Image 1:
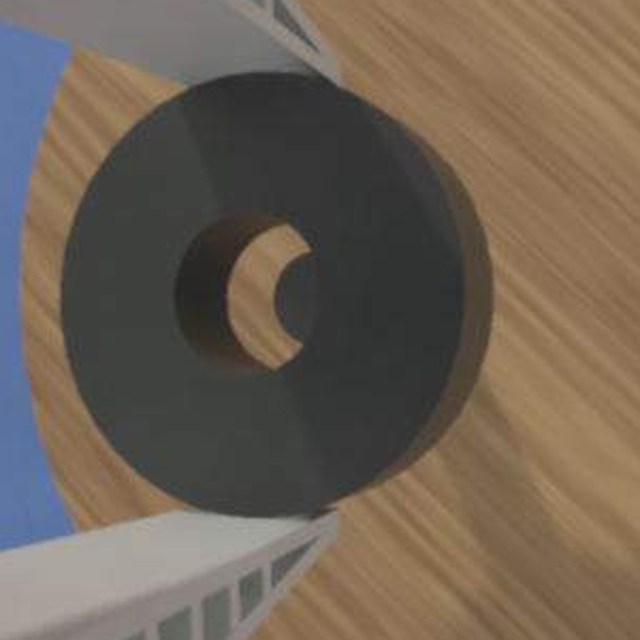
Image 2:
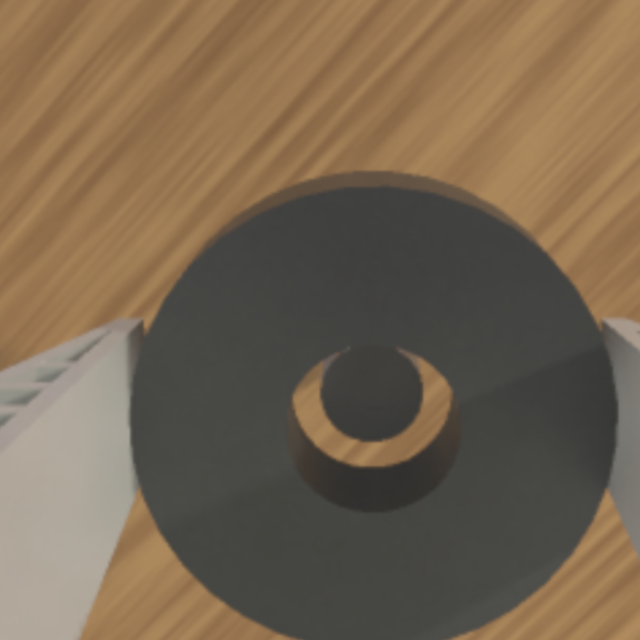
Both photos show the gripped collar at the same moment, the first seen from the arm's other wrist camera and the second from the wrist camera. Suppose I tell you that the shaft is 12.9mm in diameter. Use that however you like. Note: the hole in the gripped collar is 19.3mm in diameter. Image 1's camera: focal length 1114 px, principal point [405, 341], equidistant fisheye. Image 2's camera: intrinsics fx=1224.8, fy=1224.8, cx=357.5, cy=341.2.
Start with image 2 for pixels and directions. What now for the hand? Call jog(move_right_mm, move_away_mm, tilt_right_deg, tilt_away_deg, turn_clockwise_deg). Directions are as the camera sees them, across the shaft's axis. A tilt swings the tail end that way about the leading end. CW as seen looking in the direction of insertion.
jog(0.0, 1.5, 0, 0, 0)
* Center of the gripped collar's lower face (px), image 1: [293, 297]
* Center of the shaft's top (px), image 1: [317, 298]
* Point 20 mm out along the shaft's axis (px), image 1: [253, 292]
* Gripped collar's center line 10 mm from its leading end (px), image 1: [261, 294]
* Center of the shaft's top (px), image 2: [371, 393]
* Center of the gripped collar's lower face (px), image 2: [372, 391]
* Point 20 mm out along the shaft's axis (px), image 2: [373, 446]
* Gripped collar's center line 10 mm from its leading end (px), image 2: [373, 417]
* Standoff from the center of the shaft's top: 4 mm
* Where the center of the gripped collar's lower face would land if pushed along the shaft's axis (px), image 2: [371, 381]
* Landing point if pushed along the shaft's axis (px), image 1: [306, 299]
